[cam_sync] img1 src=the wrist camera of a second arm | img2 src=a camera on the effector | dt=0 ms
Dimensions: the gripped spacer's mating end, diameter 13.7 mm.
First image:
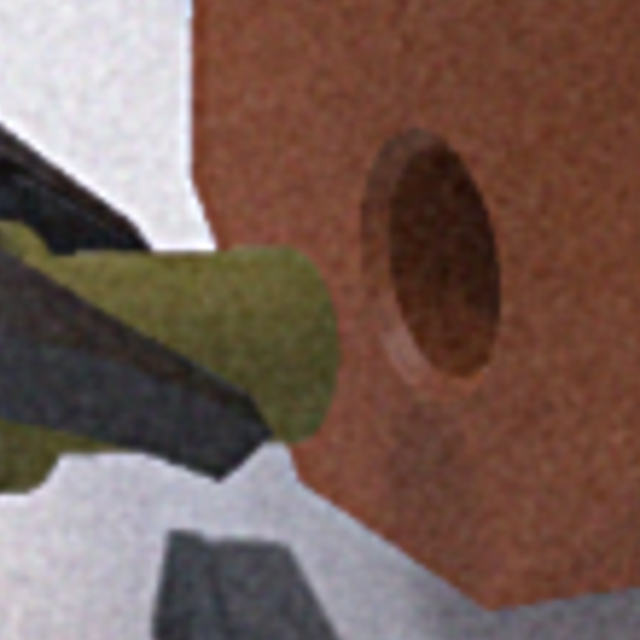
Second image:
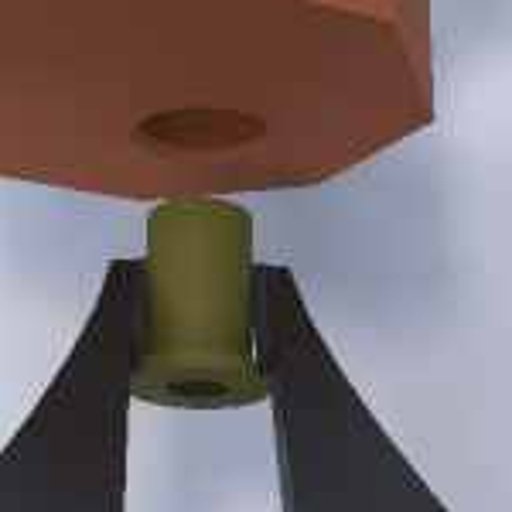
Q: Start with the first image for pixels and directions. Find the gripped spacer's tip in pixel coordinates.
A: (286, 345)
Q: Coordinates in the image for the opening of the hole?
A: (427, 265)
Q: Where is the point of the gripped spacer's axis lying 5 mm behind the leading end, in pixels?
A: (221, 348)
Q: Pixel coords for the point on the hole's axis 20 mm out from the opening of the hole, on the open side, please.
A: (158, 302)
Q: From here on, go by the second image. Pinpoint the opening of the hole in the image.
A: (204, 137)
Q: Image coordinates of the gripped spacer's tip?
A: (199, 219)
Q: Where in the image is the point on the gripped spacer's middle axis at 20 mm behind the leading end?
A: (197, 366)
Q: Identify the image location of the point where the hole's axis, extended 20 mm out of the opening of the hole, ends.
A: (200, 287)
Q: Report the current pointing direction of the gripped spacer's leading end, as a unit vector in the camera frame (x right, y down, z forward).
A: [0.05, -0.90, 0.42]
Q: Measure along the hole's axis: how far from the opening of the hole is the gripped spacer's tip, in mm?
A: 9.3 mm
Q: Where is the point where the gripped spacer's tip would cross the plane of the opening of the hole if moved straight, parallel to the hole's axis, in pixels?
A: (201, 153)
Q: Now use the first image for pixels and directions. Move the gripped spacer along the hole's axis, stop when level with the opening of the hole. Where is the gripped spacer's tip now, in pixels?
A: (408, 328)
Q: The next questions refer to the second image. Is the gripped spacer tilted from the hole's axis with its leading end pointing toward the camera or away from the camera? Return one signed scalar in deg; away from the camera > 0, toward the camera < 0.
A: 7
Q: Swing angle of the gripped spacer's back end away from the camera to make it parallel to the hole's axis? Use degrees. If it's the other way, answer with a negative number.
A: 7
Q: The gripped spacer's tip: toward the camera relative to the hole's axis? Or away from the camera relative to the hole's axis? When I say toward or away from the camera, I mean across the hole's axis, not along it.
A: away
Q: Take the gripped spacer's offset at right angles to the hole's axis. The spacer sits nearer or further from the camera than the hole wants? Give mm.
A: Further, 5.7 mm.
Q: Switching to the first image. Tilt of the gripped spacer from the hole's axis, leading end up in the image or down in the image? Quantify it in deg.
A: down, 5°
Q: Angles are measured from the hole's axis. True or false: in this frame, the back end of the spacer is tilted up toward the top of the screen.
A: True
